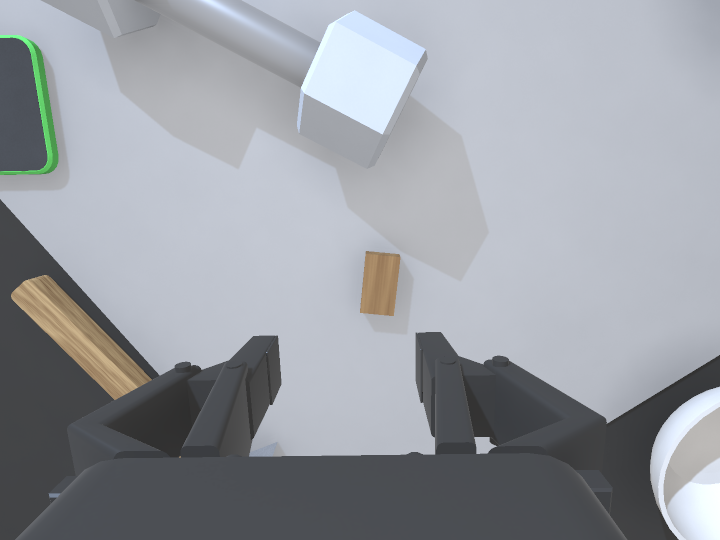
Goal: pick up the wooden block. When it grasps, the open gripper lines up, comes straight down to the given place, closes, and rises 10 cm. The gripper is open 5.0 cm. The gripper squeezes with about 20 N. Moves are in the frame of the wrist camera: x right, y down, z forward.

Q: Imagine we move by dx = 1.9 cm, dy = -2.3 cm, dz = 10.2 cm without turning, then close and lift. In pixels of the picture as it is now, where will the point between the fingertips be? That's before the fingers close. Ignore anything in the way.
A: (384, 286)

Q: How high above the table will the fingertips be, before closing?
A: 1.4 cm

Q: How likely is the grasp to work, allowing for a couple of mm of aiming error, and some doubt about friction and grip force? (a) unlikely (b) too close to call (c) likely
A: a

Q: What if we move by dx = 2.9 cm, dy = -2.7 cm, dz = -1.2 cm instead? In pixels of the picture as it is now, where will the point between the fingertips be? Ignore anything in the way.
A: (431, 287)

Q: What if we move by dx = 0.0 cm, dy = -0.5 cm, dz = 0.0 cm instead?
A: (347, 343)
